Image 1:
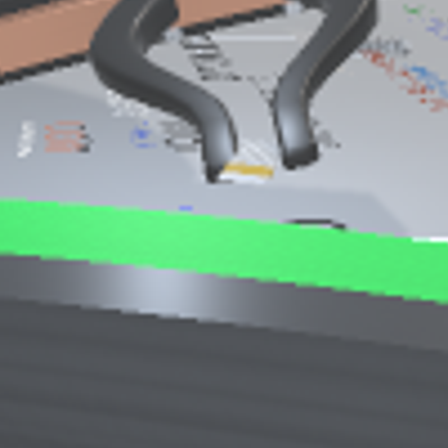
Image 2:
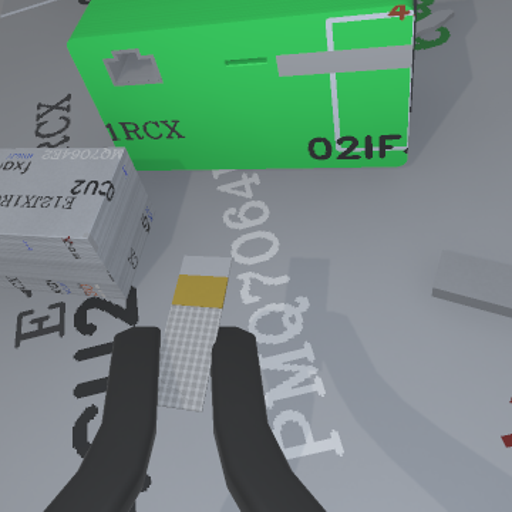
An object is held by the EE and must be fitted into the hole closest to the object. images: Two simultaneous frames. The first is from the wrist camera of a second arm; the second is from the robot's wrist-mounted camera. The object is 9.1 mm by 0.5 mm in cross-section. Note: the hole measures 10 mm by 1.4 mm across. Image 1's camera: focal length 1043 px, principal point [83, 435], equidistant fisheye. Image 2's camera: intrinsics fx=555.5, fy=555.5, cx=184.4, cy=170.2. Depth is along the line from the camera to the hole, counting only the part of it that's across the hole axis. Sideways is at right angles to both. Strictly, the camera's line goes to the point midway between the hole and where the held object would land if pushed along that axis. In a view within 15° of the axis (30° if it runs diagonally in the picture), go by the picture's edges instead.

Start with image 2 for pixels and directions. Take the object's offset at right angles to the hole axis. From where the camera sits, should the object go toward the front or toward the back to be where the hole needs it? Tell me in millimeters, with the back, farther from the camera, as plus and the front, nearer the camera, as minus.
-2.1 mm
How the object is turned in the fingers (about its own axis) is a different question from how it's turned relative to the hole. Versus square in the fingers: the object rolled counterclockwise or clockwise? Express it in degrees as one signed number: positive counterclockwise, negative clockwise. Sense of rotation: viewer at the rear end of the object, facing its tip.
+16.1
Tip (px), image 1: [241, 182]
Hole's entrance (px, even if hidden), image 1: [173, 288]
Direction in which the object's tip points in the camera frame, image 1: [-0.33, 0.52, -0.79]
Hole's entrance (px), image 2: [245, 62]
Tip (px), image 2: [208, 257]
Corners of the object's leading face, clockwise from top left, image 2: [184, 255], [231, 257], [232, 259], [184, 257]
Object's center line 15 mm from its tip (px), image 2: [190, 334]
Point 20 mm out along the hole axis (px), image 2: [233, 119]
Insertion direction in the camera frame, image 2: [0.20, -0.75, 0.63]
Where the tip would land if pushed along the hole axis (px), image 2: [247, 69]
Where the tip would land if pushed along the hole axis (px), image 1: [173, 302]
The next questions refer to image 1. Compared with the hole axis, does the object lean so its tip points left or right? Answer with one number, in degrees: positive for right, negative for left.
-1.2
